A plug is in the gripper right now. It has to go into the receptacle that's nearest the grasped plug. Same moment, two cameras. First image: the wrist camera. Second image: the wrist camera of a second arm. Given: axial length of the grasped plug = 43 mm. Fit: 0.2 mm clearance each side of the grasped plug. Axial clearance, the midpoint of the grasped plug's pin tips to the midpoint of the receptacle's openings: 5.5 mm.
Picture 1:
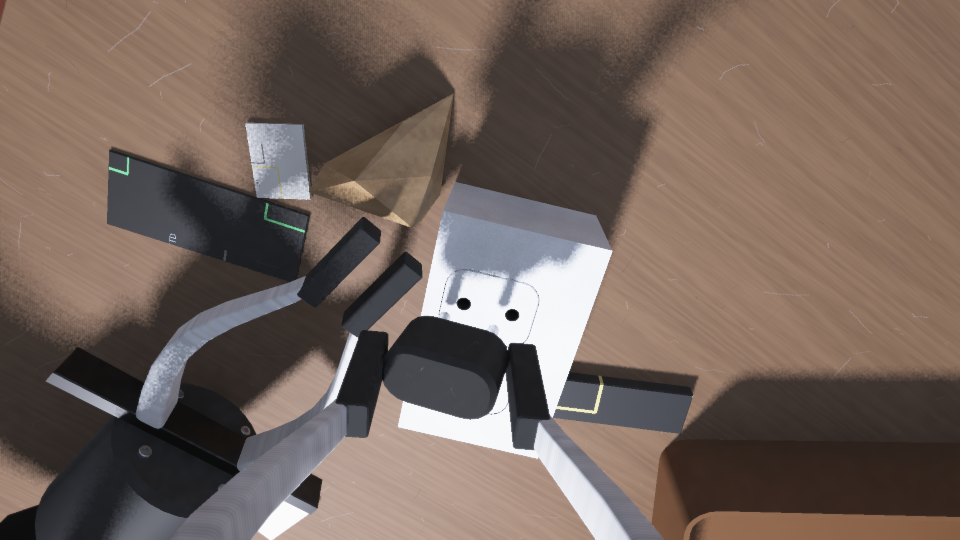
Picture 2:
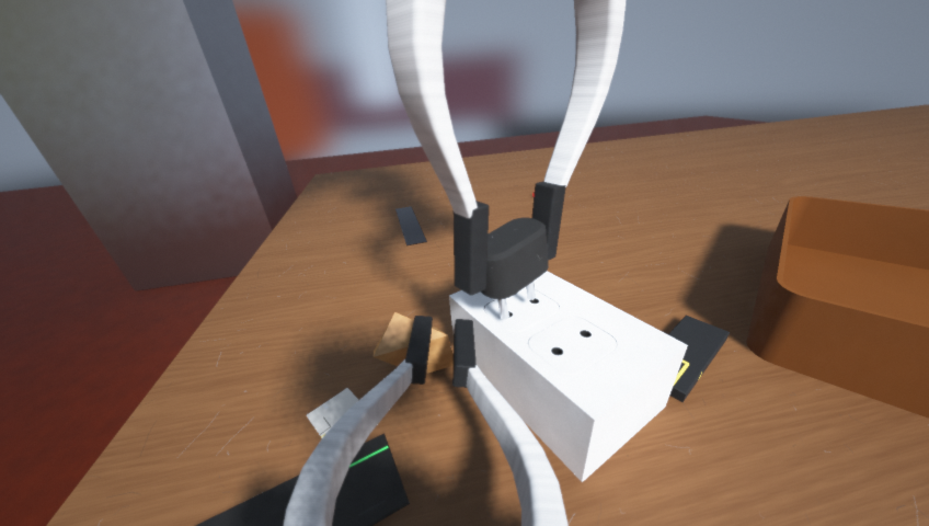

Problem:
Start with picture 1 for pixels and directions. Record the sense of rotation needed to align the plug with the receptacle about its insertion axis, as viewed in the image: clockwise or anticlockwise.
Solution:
clockwise
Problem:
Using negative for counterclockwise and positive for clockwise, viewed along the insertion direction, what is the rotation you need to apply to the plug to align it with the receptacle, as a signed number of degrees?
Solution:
+3°
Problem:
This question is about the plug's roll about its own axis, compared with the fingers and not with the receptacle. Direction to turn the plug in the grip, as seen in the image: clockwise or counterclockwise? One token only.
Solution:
counterclockwise
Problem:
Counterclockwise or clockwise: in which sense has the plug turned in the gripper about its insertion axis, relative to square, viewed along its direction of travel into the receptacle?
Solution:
Clockwise
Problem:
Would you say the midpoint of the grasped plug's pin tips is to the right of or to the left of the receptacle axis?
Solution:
Left
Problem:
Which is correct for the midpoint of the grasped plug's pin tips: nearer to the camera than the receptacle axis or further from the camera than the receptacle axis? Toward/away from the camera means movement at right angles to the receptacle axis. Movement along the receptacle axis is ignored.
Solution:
Further
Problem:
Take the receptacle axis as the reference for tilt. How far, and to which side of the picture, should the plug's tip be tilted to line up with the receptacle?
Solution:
9° to the left
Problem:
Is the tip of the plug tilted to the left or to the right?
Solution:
The tip is tilted to the right.
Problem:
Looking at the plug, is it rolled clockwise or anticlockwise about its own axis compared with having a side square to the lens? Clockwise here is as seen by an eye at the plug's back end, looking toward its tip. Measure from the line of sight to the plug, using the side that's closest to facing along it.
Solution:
Anticlockwise
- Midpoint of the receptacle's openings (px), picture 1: (488, 309)
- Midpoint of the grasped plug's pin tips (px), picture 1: (469, 322)
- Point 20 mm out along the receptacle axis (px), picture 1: (485, 336)
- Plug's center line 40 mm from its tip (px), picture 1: (438, 381)
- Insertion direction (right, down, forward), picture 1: [0.07, -0.40, 0.92]
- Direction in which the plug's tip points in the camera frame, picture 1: [0.22, -0.35, 0.91]
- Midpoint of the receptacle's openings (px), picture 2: (521, 307)
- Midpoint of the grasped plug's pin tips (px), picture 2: (518, 307)
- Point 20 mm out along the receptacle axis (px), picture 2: (522, 275)
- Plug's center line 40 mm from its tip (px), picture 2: (508, 240)
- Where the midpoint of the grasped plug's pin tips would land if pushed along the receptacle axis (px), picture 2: (518, 315)
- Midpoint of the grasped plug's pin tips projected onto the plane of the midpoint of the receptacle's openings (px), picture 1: (470, 315)
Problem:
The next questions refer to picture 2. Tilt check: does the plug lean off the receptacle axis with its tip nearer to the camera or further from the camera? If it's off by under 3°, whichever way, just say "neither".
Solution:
Further
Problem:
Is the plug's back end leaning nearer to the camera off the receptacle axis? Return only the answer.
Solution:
Yes
